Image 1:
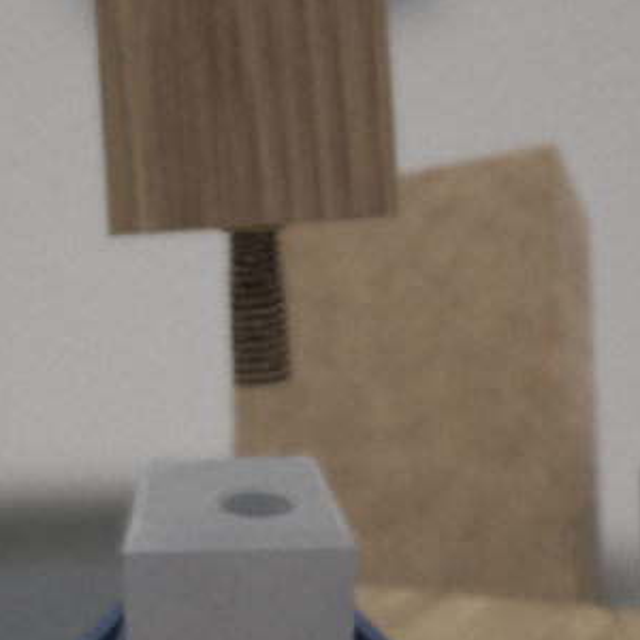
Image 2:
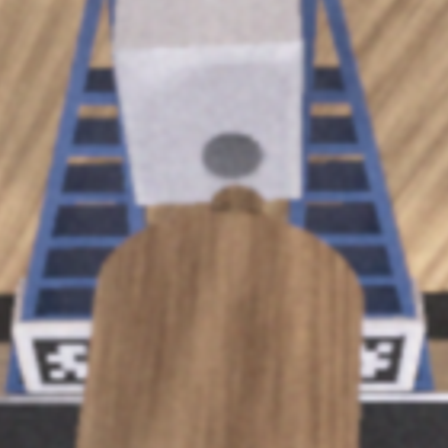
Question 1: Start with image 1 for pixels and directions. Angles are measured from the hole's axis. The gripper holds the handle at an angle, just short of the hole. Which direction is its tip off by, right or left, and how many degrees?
Right, 4.0 degrees
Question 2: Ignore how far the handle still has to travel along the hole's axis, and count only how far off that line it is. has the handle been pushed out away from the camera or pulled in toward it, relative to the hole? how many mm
pushed out away from the camera, 3.4 mm
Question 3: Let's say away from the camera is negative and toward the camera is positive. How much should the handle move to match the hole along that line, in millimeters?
+3.4 mm
